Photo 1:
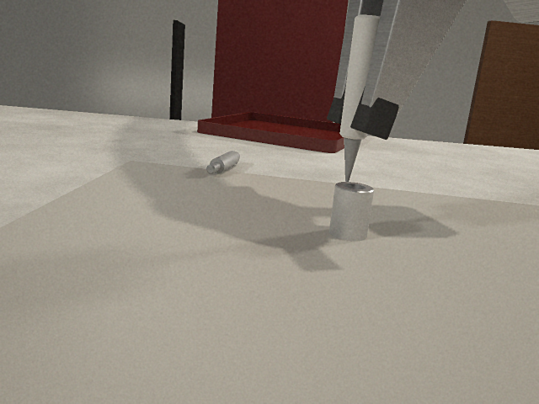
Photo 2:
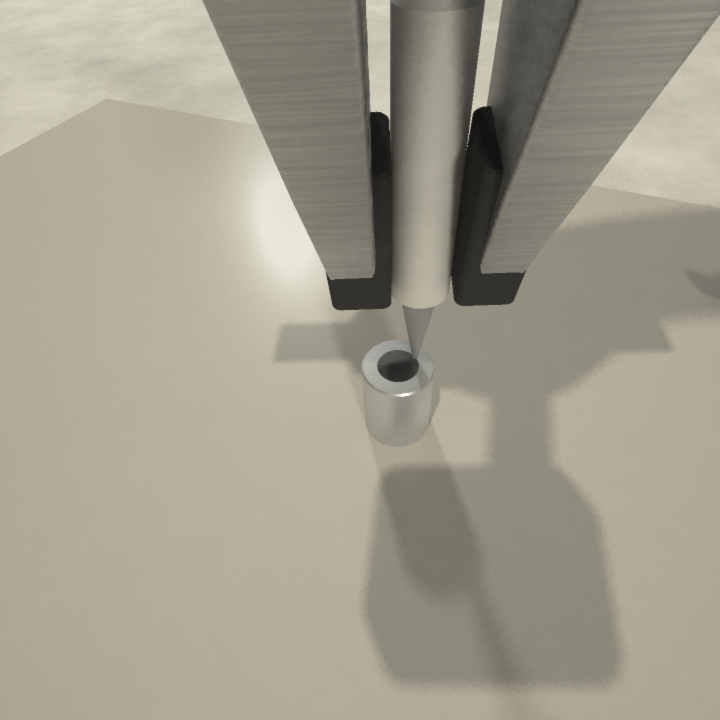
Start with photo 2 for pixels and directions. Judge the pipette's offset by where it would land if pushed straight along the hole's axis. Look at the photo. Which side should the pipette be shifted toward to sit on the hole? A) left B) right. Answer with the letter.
A
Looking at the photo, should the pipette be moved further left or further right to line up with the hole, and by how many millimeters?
Further left, 3.7 mm
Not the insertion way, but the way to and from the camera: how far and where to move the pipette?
2.0 mm closer to the camera
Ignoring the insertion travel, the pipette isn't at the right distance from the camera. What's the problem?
It's too far from the camera.
